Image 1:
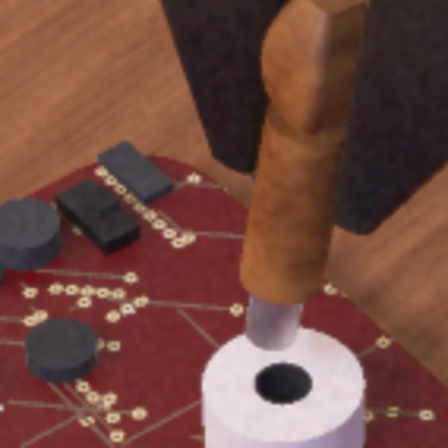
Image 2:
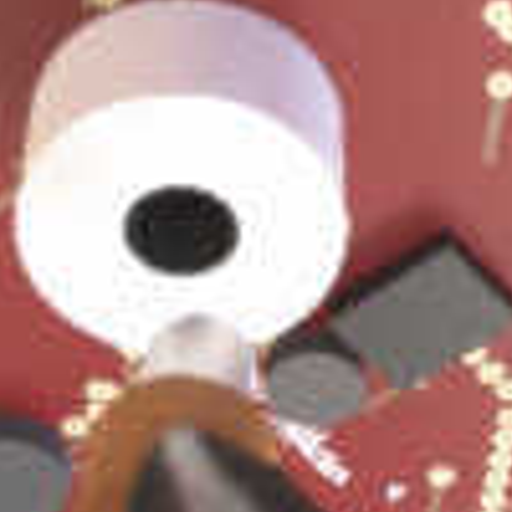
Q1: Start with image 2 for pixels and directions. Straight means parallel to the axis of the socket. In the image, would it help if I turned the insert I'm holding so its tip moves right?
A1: No
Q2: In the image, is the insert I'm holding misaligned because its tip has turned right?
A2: Yes
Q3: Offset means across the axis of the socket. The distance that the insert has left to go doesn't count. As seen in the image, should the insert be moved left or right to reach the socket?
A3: Left
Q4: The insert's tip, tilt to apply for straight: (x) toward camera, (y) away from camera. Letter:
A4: x
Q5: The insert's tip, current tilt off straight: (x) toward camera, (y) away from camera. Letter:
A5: y
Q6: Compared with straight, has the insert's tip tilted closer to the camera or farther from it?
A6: Farther from the camera.
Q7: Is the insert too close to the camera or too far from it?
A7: Too far
